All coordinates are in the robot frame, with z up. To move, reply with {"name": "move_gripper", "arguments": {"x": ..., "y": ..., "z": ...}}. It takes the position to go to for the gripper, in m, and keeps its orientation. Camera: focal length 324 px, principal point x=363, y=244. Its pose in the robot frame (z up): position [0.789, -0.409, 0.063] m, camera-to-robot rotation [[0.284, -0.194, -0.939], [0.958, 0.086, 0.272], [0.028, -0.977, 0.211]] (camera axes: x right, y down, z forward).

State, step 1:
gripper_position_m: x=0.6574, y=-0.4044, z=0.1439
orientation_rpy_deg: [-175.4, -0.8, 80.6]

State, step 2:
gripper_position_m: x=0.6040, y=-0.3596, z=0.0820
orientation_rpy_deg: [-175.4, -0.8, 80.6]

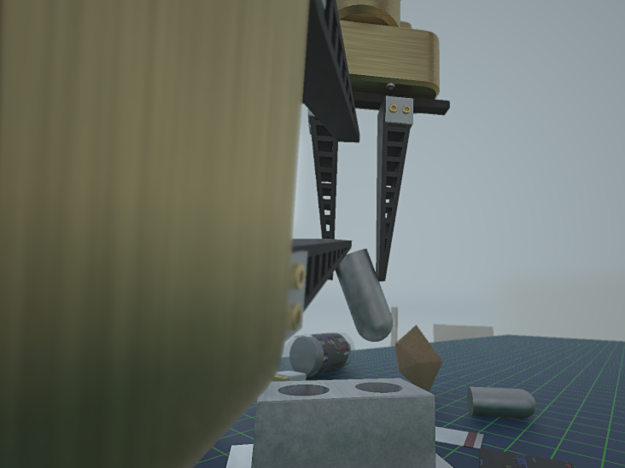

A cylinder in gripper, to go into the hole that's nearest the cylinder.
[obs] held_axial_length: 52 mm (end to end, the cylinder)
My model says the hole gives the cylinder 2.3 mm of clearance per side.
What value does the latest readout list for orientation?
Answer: [-175.4, -0.8, 80.6]
